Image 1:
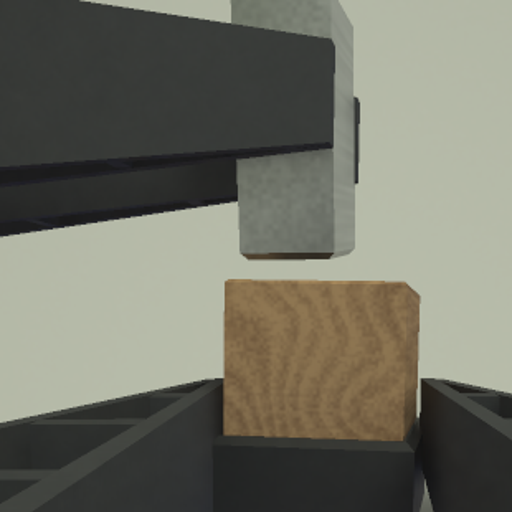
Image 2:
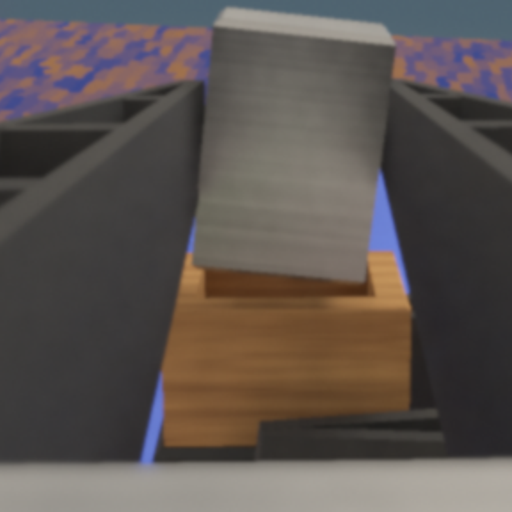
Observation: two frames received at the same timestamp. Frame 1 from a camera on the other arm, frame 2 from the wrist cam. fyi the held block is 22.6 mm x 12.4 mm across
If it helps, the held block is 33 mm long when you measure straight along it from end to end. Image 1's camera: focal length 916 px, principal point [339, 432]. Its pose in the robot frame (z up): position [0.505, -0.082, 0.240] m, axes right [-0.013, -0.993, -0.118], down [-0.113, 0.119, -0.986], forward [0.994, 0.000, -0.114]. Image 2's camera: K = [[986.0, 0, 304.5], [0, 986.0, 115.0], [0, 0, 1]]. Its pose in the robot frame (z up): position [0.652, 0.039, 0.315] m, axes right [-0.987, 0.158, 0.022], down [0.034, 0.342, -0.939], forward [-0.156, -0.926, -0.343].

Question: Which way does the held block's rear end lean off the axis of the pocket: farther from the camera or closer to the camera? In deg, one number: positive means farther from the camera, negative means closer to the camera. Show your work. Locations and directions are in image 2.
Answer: If it were straight, the held block would be seen about 69° from end-on
It's seen about 68° from end-on
Its rear end leans 69 - 68 = 1° closer to the camera, so its leading end points farther from the camera
=> -1

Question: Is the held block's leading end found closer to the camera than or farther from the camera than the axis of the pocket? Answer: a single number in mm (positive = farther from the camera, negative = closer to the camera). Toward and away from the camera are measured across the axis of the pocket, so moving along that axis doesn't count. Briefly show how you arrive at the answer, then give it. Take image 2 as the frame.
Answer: Image 2: leading end at [278, 262], pocket at [285, 277]
Image 1: leading end at [302, 257], pocket at [333, 287]
Let g be the gap along the axis, d the offset away from image 2's camera, and s the offset to the right in image 2
s ≈ -1.0 mm
In image 2 it looks 2.1 mm out along the axis: 0.93 g + 0.37 d = 2.1
In image 1 it looks -4.5 mm across the axis (right is positive): 0.99 d - 0.13 s = -4.5
Solving: g = 4.1 mm, d = -4.7 mm
=> -4.7

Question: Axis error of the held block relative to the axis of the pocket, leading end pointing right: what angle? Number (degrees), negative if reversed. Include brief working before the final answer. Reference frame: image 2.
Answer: Leading end at [278, 262]
30 mm back along its center line: [302, 44]
If it were straight, that would be at [275, 42]
The difference has a component of 26.6 px right
At about 7.74 px/mm, that's 26.6 / 7.74 = 3.4 mm
Its rear end leans asin(3.4 / 30) = 7° that way, so its leading end points left
=> -7

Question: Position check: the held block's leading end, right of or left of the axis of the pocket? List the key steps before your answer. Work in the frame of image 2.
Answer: Leading end at [278, 262], pocket at [285, 277]
Gap along the axis ≈ 4.1 mm
Pushed straight in, it lands at [278, 290]
Its miss has a component of 7.4 px left
Scale that way ≈ 7.19 px/mm
Offset = 7.4 / 7.19 = 1.0 mm
=> left
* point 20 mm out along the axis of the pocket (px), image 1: [336, 139]
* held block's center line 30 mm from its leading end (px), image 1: [297, 28]
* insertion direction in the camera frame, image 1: [-0.02, 0.99, 0.11]
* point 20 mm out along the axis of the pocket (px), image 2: [284, 140]
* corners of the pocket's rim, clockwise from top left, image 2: [204, 260], [367, 259], [375, 296], [194, 298]
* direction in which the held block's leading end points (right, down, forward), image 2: [-0.11, 0.97, 0.23]
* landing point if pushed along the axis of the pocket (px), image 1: [301, 286]
